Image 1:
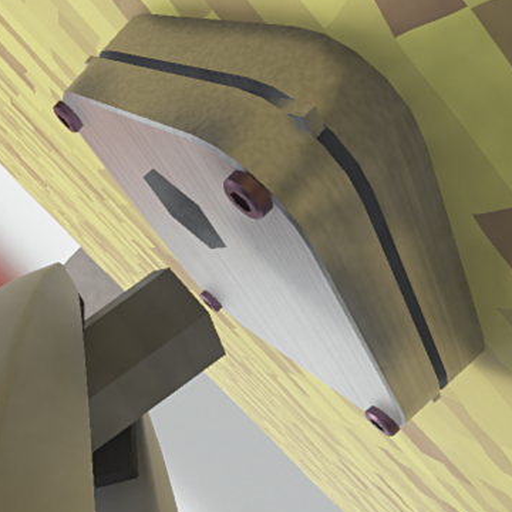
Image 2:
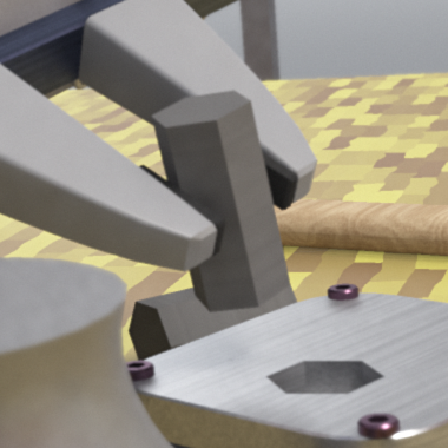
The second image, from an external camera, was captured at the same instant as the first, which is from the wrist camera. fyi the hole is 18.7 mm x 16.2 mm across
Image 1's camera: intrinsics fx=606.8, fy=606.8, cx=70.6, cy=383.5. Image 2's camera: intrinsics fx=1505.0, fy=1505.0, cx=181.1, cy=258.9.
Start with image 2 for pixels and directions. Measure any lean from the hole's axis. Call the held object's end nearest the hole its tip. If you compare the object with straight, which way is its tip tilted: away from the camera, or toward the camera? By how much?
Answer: Away from the camera, 9 degrees
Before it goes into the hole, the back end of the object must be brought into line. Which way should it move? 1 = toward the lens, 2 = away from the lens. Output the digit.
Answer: 2
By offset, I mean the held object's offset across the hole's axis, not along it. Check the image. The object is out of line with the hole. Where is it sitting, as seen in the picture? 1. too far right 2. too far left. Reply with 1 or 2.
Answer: 2
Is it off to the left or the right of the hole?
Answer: left
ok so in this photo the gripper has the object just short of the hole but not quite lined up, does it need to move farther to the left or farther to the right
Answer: farther to the right
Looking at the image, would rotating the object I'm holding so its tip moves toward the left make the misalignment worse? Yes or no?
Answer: No
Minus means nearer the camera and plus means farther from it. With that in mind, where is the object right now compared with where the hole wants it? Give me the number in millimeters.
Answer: +11.3 mm
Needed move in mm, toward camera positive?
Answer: 11.3 mm
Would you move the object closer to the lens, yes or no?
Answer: Yes
